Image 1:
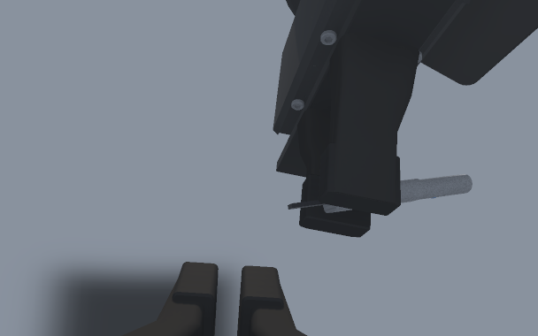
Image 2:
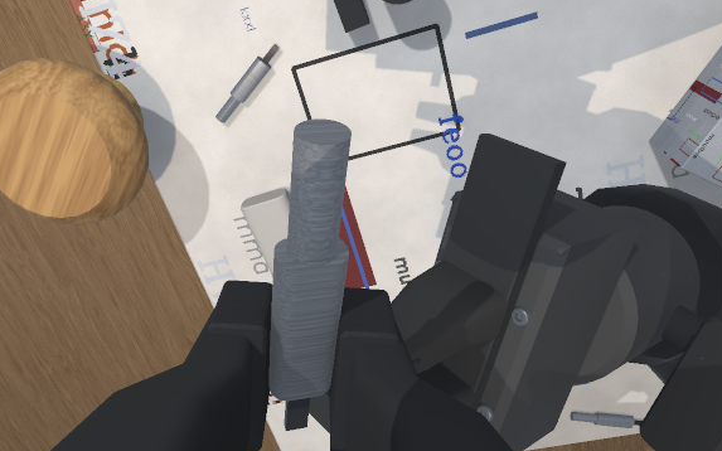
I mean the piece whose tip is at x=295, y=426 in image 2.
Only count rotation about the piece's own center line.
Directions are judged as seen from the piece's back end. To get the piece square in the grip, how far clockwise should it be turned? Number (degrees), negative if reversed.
16
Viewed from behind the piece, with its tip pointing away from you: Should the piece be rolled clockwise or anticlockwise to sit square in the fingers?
clockwise
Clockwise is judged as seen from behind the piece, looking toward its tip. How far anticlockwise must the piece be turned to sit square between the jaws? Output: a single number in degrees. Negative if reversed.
-16
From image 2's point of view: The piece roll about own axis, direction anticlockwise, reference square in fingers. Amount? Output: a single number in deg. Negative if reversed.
16
